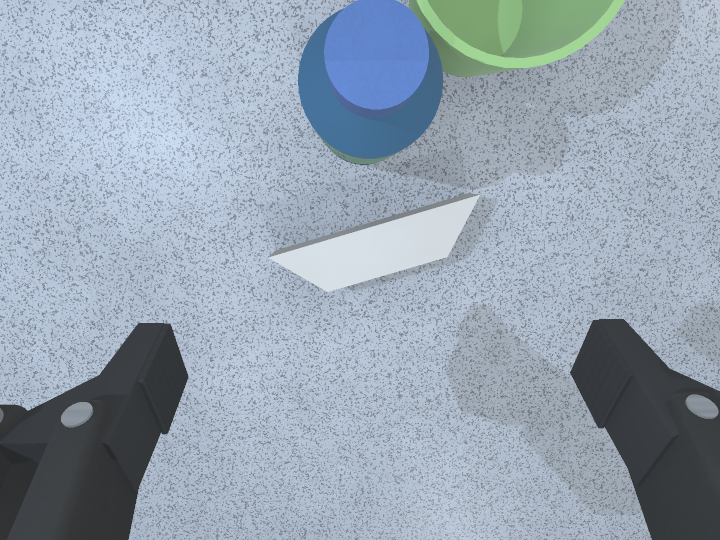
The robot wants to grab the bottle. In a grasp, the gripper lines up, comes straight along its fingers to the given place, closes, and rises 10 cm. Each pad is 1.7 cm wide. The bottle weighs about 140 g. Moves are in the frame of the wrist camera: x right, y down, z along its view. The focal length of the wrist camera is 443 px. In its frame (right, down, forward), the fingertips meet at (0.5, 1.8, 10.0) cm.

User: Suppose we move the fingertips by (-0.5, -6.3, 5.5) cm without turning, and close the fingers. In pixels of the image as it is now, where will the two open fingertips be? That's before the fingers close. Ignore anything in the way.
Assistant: (229, 140) and (488, 140)

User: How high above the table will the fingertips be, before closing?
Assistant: 8.6 cm

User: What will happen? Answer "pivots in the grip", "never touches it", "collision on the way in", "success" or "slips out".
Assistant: slips out

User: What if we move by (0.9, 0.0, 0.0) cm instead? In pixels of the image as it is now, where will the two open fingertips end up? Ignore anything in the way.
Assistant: (219, 351) and (618, 347)

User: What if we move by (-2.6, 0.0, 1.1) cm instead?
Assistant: (92, 343) and (455, 339)
